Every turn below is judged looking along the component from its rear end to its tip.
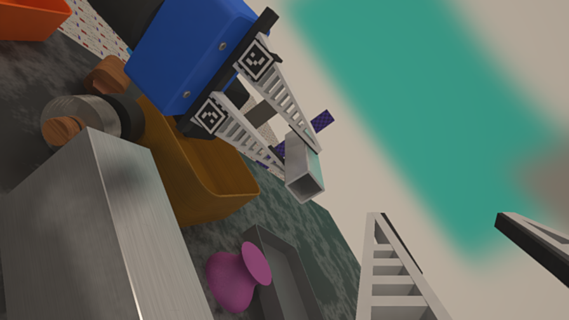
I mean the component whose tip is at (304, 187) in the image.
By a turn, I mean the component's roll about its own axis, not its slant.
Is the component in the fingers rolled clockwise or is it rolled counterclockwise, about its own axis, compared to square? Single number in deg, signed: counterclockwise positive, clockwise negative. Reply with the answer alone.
12

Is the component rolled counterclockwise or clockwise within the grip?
counterclockwise
